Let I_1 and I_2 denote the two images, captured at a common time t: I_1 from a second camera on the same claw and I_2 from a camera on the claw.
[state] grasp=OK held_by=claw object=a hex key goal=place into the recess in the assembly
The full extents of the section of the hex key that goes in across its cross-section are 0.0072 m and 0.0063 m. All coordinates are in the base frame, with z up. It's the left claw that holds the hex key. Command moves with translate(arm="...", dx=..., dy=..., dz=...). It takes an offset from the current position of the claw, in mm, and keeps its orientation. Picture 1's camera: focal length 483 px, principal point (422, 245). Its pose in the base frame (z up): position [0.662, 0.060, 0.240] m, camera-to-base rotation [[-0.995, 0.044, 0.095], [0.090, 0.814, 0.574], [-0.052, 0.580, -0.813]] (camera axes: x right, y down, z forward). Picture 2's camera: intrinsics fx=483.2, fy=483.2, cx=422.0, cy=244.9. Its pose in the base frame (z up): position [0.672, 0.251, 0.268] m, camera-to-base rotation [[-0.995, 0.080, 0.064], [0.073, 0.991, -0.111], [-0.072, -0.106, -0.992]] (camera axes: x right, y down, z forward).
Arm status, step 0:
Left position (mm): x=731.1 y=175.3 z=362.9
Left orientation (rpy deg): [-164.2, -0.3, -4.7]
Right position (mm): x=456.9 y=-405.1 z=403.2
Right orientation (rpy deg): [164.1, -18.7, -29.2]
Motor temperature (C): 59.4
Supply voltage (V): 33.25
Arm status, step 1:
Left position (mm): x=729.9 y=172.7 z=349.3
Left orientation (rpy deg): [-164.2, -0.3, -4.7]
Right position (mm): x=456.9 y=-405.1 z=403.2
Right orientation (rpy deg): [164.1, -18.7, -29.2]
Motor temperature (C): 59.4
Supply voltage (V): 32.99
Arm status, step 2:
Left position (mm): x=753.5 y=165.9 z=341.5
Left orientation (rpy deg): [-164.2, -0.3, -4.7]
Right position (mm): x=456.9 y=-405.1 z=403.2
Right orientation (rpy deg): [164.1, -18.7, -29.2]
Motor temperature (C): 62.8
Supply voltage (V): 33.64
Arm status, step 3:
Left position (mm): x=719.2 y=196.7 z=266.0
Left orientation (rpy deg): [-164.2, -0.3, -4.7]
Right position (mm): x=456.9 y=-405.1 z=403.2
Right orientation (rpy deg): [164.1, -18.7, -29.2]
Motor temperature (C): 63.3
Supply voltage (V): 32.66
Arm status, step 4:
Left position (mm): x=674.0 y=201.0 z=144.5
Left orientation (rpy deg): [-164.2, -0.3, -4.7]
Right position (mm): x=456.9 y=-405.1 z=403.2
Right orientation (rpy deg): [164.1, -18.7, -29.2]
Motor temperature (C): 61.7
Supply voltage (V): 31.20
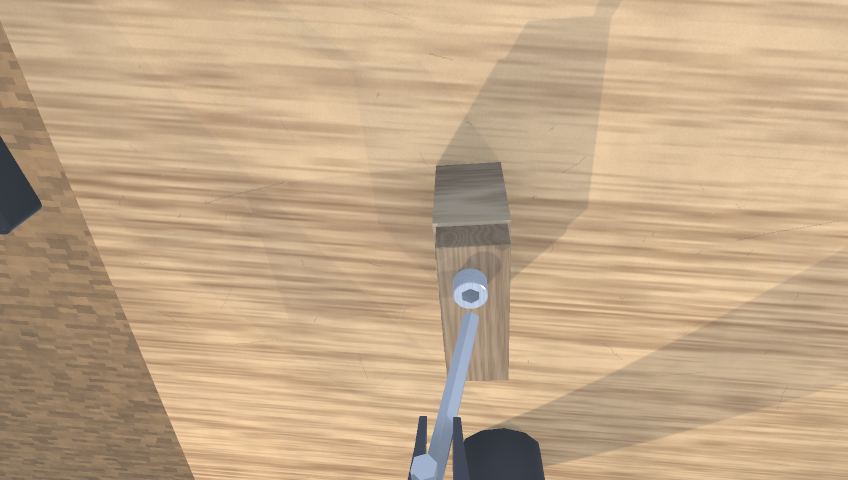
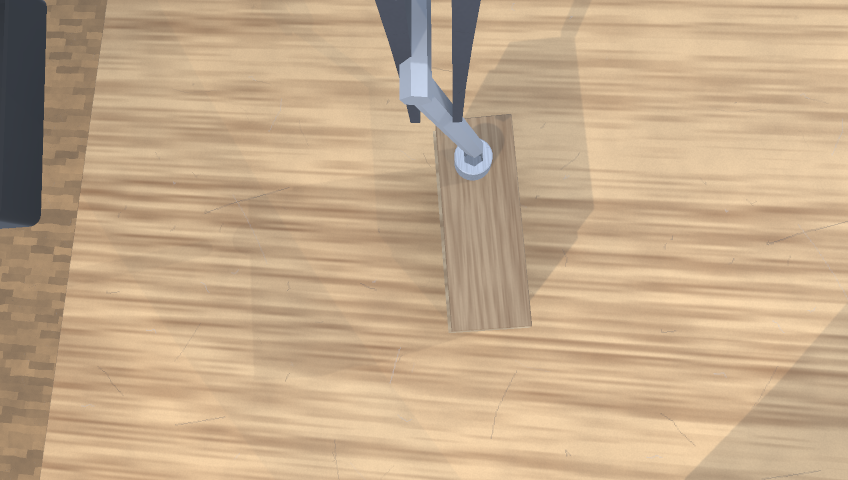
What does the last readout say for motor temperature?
61.7 C
